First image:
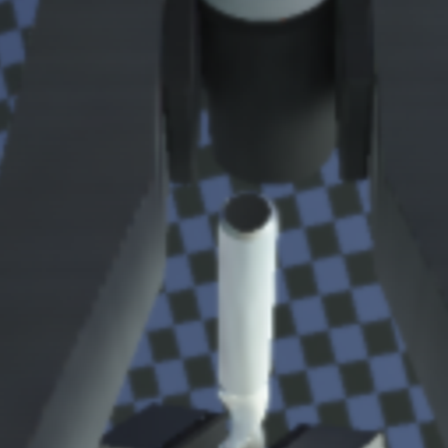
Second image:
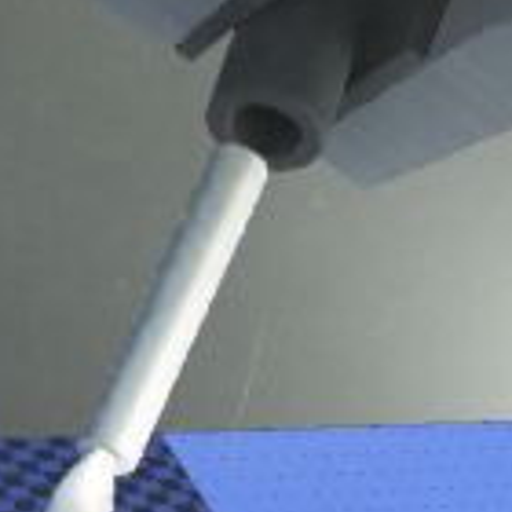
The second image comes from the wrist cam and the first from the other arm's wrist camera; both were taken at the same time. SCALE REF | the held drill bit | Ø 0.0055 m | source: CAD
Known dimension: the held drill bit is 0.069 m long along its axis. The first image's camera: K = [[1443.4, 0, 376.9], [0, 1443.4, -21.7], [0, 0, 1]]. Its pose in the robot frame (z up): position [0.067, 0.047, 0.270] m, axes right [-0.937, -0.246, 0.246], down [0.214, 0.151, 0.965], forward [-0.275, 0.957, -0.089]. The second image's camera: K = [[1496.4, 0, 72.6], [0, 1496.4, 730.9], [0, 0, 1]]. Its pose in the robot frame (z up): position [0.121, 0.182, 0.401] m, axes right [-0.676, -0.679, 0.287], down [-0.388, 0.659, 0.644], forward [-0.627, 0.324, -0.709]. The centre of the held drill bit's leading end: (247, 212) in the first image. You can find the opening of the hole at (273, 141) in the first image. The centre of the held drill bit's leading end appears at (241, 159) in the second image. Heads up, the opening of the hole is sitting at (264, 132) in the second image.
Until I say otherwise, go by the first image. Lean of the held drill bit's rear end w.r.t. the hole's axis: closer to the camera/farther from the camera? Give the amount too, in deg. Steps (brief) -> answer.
Leading end at (247, 212)
30 mm back along its center line: (243, 370)
If it were straight, that would be at (260, 398)
The difference has a component of 28.2 px farther from the camera
At about 7.99 px/mm, that's 28.2 / 7.99 = 3.5 mm
Its rear end leans asin(3.5 / 30) = 7° that way, so its leading end points closer to the camera
So: Farther, 7 deg
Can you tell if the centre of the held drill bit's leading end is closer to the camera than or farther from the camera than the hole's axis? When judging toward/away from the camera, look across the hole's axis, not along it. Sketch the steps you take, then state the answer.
The first image: leading end at (247, 212), hole at (273, 141)
The second image: leading end at (241, 159), hole at (264, 132)
Let g be the gap along the axis, d the offset away from the first image's camera, and s the offset to the right in the first image
s ≈ -2.7 mm
In the first image it looks 6.5 mm out along the axis: 0.69 g - 0.73 d - 0.01 s = 6.5
In the second image it looks 2.7 mm out along the axis: 0.8 g + 0.54 d + 0.26 s = 2.7
Solving: g = 6.3 mm, d = -3.0 mm
So: Closer
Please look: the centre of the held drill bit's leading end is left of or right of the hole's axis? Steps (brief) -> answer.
Leading end at (247, 212), hole at (273, 141)
Gap along the axis ≈ 6.2 mm
Pushed straight in, it lands at (244, 167)
Its miss has a component of 30.0 px left
Scale that way ≈ 11.02 px/mm
Offset = 30.0 / 11.02 = 2.7 mm
So: Left
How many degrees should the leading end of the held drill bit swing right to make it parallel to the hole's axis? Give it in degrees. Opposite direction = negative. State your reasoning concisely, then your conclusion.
Leading end at (247, 212)
30 mm back along its center line: (243, 370)
If it were straight, that would be at (260, 398)
The difference has a component of 15.2 px left
At about 9.37 px/mm, that's 15.2 / 9.37 = 1.6 mm
Its rear end leans asin(1.6 / 30) = 3° that way, so its leading end points right
So: -3
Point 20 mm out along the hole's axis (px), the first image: (279, 278)
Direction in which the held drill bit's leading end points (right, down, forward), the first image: [0.08, -0.68, -0.72]
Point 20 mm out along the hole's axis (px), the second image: (203, 315)
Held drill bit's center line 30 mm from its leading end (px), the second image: (107, 449)
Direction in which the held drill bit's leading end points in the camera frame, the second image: [0.40, -0.90, 0.16]
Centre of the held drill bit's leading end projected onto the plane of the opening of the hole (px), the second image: (260, 102)
